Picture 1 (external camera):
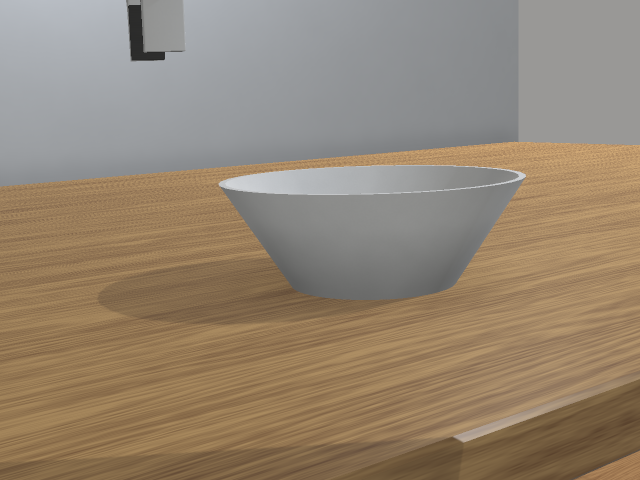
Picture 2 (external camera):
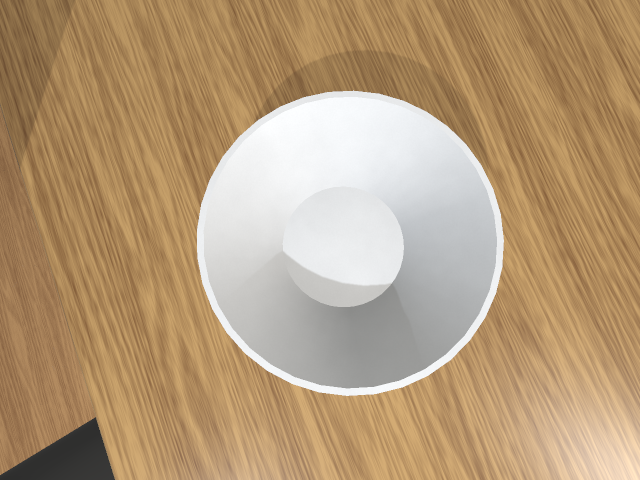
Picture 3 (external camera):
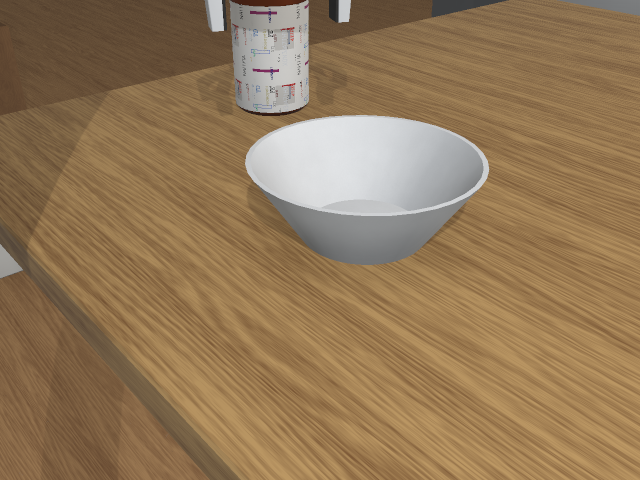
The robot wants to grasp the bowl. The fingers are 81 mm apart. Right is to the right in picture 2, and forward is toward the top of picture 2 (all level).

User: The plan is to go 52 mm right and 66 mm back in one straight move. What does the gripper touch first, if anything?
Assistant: Nothing
